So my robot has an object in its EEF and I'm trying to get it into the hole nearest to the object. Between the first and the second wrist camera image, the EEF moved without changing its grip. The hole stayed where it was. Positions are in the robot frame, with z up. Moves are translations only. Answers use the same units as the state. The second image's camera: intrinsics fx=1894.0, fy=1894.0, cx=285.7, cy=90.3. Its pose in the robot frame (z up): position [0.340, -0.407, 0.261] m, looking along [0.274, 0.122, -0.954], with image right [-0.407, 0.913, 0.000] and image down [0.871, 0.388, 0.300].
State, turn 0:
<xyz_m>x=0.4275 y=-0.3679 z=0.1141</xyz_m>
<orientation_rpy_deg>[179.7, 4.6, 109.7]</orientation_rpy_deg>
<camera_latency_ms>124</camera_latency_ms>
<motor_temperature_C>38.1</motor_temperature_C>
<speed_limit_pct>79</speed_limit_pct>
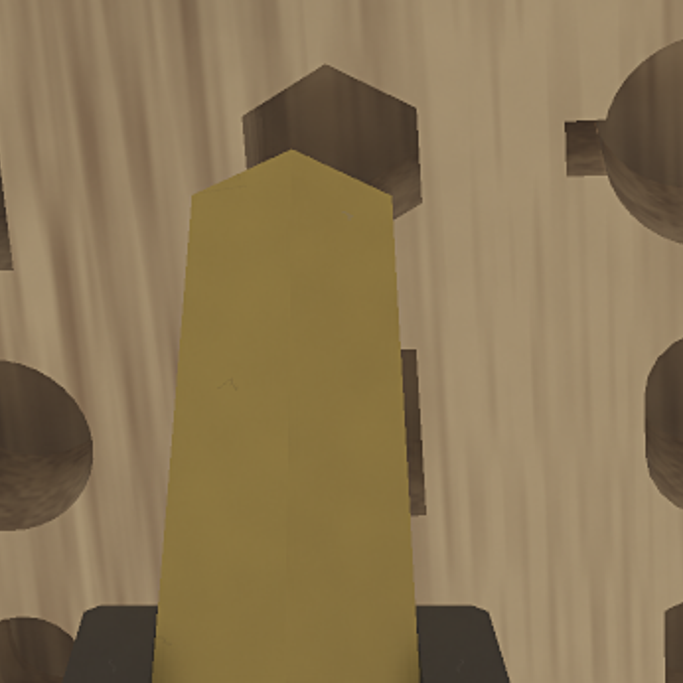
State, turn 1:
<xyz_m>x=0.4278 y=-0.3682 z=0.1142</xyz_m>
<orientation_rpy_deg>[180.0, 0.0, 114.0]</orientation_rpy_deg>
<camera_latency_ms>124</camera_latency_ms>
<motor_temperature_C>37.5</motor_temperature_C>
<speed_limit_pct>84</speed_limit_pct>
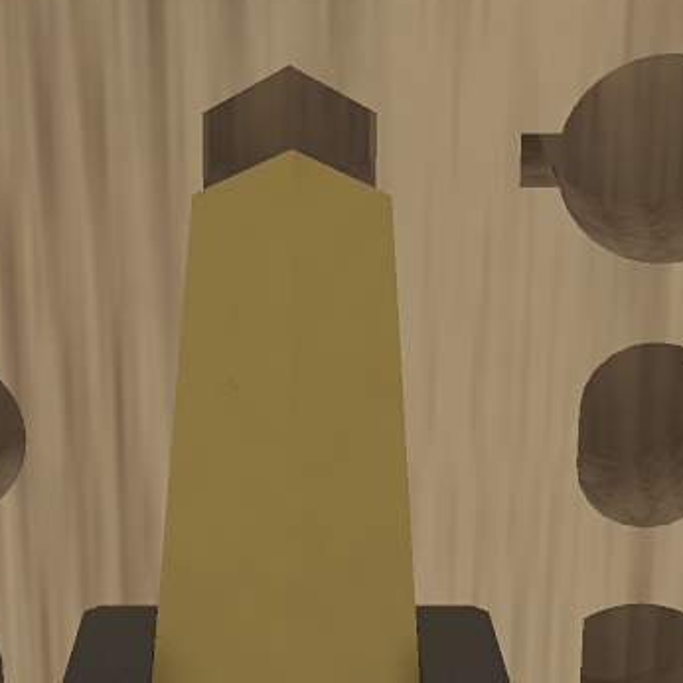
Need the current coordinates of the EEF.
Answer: x=0.4278 y=-0.3682 z=0.1142

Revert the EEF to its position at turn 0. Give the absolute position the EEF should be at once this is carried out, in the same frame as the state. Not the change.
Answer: x=0.4275 y=-0.3679 z=0.1141

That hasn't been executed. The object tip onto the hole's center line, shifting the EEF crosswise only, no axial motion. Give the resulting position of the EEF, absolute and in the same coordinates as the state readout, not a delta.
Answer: x=0.4294 y=-0.3677 z=0.1142

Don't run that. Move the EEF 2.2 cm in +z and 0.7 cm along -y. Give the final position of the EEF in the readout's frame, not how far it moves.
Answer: x=0.4278 y=-0.3752 z=0.1362
